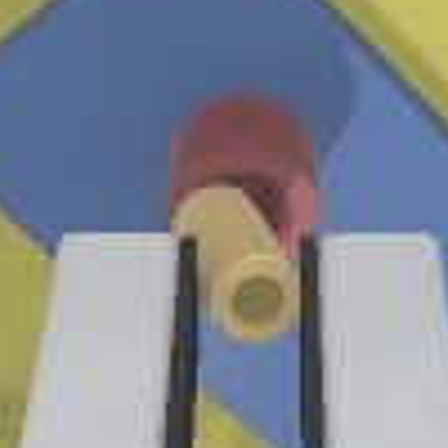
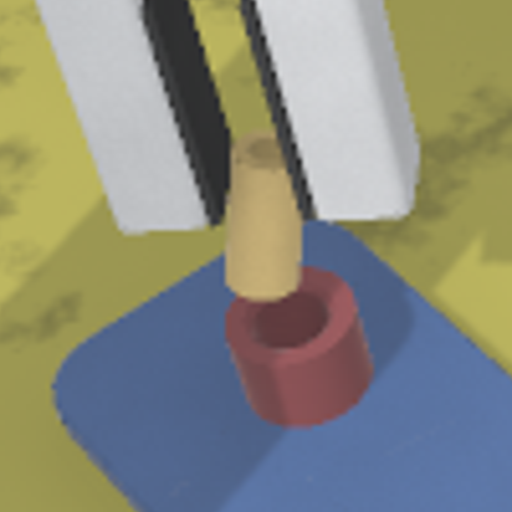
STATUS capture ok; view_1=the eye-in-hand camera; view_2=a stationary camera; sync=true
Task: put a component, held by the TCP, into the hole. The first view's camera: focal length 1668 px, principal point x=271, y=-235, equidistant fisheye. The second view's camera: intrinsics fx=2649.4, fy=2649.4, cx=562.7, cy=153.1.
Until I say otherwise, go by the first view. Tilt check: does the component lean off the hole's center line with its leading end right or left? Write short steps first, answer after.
Leading end at x=215, y=226
20 mm back along its center line: x=253, y=292
If it were straight, that would be at x=210, y=324
The difference has a component of 41.6 px right
At about 9.08 px/mm, that's 41.6 / 9.08 = 4.6 mm
Its tail end leans asin(4.6 / 20) = 13° that way, so its leading end points left
Answer: Left
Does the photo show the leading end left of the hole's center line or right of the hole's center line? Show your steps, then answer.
Leading end at x=215, y=226, hole at x=242, y=214
Gap along the axis ≈ 6.0 mm
Pushed straight in, it lands at x=217, y=200
Its miss has a component of 25.5 px left
Scale that way ≈ 8.05 px/mm
Offset = 25.5 / 8.05 = 3.2 mm
Answer: Left
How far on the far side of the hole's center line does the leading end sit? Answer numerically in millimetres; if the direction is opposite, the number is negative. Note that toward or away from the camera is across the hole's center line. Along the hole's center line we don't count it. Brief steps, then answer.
The first view: leading end at x=215, y=226, hole at x=242, y=214
The second view: leading end at x=262, y=277, hole at x=289, y=315
Let g be the gap along the axis, d the offset away from the first view's camera, and s the offset to the right in the first view
s ≈ -3.2 mm
In the first view it looks 1.6 mm out along the axis: 0.55 g + 0.84 d + 0.01 s = 1.6
In the second view it looks 6.4 mm out along the axis: 0.71 g - 0.65 d - 0.28 s = 6.4
Solving: g = 6.0 mm, d = -2.0 mm
Answer: -2.0
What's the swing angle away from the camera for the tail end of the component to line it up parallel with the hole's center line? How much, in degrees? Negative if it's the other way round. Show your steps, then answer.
Leading end at x=215, y=226
20 mm back along its center line: x=253, y=292
If it were straight, that would be at x=210, y=324
The difference has a component of 28.6 px toward the camera
At about 7.19 px/mm, that's 28.6 / 7.19 = 4.0 mm
Its tail end leans asin(4.0 / 20) = 12° that way, so its leading end points away from the camera
Answer: 12
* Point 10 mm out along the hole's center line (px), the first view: x=240, y=259
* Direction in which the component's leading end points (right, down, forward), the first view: [-0.24, -0.11, 0.97]
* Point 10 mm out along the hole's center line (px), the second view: x=274, y=267
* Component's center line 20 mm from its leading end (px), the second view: x=269, y=162
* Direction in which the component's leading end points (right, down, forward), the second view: [-0.11, 0.83, 0.55]
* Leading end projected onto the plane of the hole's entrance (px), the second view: x=270, y=305
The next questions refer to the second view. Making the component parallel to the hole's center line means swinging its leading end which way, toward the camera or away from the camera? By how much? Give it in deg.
Away, 6°
